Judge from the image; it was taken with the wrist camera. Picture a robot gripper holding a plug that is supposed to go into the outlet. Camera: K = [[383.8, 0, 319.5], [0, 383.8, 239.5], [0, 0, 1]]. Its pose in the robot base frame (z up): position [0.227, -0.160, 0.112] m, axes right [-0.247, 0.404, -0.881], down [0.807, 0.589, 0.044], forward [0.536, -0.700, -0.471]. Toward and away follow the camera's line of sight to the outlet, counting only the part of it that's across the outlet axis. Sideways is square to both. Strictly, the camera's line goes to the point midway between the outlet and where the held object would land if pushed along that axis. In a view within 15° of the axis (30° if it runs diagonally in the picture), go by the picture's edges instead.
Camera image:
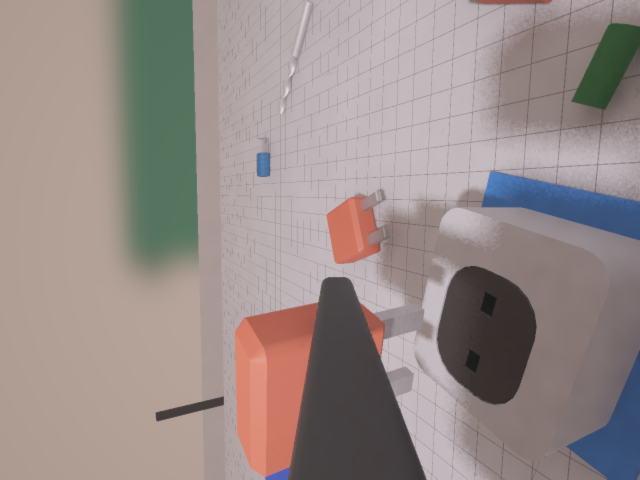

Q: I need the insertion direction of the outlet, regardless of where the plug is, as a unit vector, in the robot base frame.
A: [0.00, 0.00, -1.00]
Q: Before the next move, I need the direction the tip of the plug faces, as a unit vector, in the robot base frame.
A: [-0.07, -0.02, -1.00]
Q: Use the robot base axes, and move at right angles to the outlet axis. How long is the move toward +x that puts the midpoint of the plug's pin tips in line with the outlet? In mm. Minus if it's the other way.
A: 1
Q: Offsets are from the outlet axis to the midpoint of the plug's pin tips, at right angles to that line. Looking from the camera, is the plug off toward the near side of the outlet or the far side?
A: Near side
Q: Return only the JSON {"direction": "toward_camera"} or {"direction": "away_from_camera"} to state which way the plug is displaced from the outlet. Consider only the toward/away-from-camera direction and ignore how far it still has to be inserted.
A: {"direction": "toward_camera"}
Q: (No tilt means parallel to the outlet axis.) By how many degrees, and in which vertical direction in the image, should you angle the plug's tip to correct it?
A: 3° down
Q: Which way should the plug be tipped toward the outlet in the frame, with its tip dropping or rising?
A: dropping
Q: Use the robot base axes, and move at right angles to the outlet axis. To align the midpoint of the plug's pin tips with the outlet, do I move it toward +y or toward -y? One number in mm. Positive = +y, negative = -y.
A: -1
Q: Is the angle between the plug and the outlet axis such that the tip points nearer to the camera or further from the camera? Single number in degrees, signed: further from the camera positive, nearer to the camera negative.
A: -3
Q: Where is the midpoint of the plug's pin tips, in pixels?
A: [414, 347]
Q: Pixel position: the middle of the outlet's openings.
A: [479, 333]
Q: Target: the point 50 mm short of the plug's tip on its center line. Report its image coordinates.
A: [252, 397]
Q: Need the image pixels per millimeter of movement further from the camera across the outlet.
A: 2.3
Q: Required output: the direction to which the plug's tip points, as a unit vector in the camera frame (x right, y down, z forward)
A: [0.89, -0.11, 0.45]
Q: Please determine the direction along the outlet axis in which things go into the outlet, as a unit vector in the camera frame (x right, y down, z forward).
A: [0.88, -0.04, 0.47]
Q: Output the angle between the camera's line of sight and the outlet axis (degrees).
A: 42 degrees
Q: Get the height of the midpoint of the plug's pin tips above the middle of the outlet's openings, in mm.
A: 30 mm
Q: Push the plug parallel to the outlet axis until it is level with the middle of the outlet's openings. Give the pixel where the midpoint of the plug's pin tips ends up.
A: [482, 332]
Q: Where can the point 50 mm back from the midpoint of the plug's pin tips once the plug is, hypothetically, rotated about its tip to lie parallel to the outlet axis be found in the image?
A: [252, 385]
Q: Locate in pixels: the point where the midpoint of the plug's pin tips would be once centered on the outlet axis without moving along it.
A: [411, 349]
